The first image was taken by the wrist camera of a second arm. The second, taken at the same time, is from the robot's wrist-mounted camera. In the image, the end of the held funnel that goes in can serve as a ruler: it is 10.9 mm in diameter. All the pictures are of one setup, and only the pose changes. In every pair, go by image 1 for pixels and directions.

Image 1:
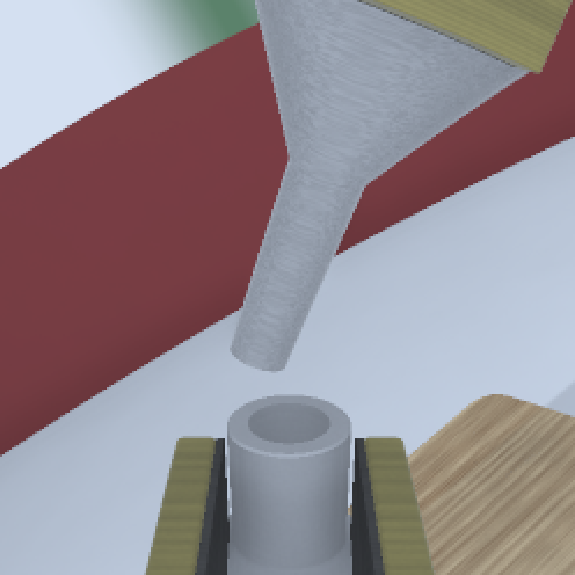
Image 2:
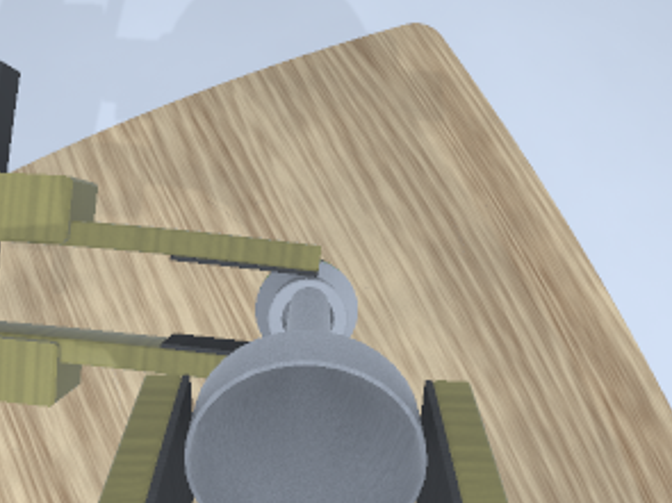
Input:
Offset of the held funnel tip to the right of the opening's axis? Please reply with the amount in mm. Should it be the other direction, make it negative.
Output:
-4.6
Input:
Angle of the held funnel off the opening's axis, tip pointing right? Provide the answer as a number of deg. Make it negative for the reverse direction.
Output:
-19.6
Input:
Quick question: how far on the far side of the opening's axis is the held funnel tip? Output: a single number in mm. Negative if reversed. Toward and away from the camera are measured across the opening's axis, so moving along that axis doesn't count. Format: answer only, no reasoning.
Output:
-0.4
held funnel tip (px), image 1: (258, 356)
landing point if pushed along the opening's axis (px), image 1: (259, 424)

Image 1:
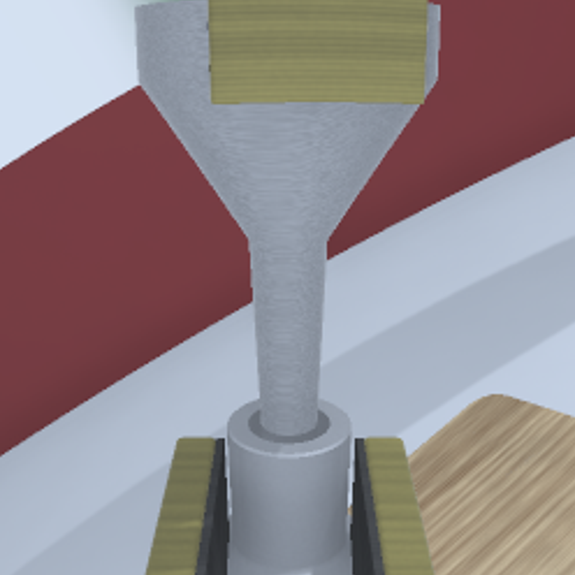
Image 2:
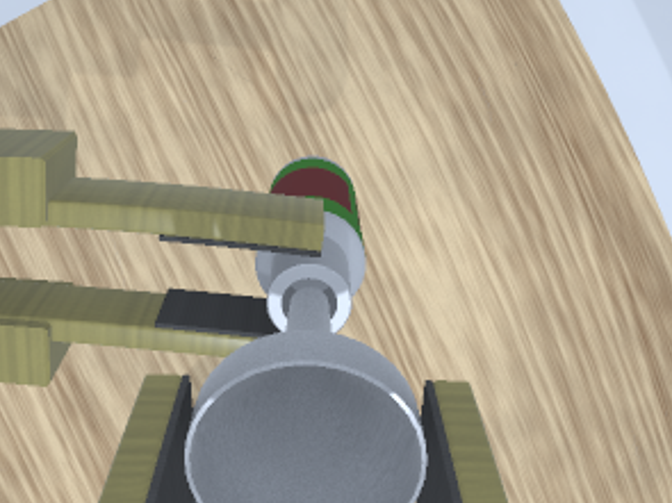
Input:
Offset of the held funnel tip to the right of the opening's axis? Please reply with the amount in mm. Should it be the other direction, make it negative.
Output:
0.0
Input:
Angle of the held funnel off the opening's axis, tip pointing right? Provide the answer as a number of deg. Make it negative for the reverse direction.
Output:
0.0
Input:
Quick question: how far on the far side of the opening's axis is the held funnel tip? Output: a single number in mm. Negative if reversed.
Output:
0.0
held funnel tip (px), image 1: (289, 421)
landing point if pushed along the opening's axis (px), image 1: (289, 422)
